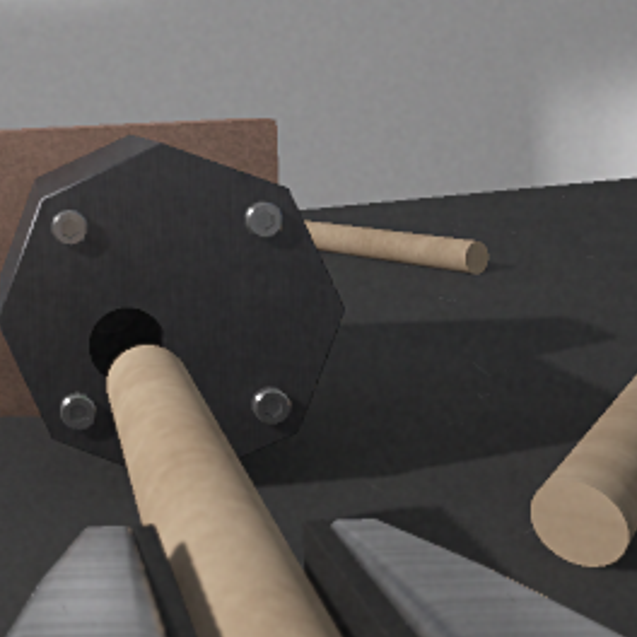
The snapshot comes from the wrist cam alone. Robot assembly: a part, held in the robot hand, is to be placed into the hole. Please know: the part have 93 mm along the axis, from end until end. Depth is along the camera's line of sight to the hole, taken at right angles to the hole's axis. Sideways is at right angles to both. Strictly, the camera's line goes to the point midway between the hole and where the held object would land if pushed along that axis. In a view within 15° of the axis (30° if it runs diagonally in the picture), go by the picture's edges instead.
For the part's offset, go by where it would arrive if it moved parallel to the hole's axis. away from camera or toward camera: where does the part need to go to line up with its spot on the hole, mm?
away from camera, 1 mm

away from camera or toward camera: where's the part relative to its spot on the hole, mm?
toward camera, 1 mm
